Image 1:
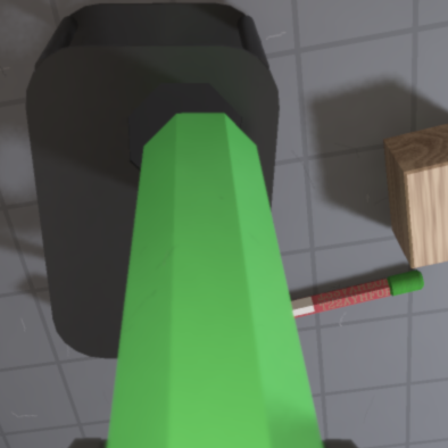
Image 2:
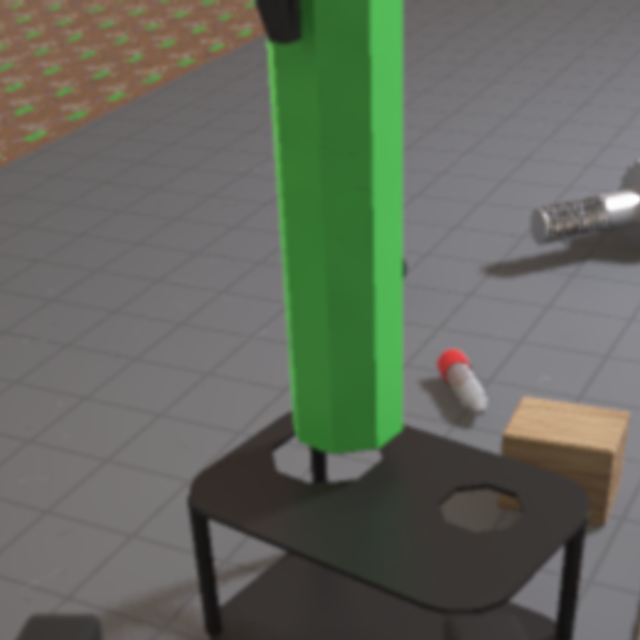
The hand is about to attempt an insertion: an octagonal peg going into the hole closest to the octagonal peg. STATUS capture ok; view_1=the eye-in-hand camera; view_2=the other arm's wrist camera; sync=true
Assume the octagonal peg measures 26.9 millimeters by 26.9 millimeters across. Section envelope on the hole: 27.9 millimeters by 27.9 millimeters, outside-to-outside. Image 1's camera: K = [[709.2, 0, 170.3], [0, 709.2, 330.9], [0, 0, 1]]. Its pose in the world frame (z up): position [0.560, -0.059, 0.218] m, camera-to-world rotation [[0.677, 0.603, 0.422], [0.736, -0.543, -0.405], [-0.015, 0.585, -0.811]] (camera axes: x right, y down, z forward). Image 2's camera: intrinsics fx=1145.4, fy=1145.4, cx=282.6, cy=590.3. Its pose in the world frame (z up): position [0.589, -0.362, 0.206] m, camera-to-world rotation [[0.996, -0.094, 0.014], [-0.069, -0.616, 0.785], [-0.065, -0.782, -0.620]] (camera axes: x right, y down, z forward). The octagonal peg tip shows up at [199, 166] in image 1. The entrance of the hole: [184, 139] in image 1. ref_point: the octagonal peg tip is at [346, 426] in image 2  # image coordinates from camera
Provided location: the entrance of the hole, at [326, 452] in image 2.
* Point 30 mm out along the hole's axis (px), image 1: [184, 190]
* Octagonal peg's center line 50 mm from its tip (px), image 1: [204, 272]
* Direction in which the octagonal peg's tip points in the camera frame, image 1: [0.02, -0.59, 0.81]
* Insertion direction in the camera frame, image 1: [0.02, -0.59, 0.81]
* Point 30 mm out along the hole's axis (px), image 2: [322, 349]
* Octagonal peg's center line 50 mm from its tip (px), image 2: [340, 240]
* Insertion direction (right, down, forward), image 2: [0.06, 0.78, 0.62]
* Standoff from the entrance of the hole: 7.3 mm
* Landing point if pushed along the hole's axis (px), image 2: [347, 450]
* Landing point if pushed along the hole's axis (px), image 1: [199, 155]
